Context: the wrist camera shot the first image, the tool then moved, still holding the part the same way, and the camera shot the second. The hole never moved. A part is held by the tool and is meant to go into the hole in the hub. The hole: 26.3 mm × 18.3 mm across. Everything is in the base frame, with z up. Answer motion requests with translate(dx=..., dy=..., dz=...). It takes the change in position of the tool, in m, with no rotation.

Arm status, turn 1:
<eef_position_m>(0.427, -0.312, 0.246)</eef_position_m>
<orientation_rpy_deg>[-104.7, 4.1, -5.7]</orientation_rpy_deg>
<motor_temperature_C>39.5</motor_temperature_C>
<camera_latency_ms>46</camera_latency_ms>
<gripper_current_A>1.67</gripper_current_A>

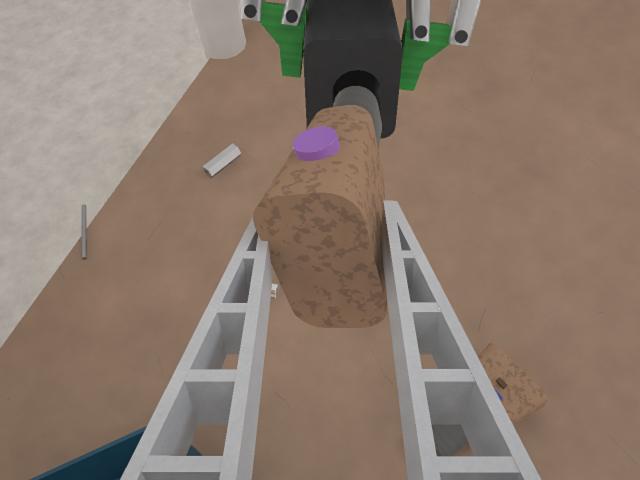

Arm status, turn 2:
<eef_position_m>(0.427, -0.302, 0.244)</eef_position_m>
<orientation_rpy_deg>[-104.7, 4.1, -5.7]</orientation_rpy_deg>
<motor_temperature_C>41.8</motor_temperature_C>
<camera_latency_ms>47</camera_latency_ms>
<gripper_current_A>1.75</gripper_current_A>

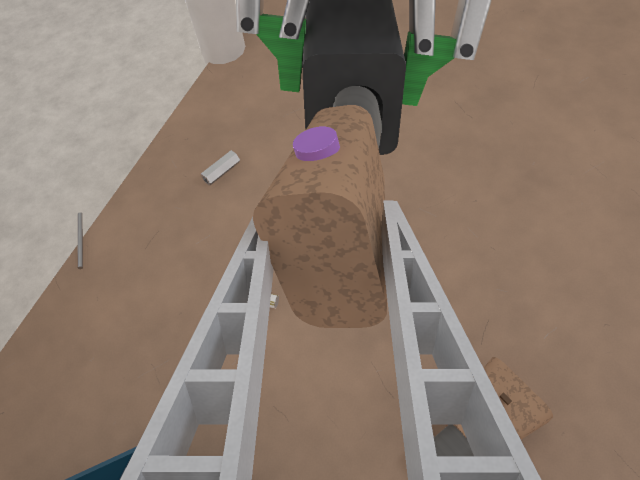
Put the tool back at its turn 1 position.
translate(dx=0.000, dy=-0.010, dz=0.002)
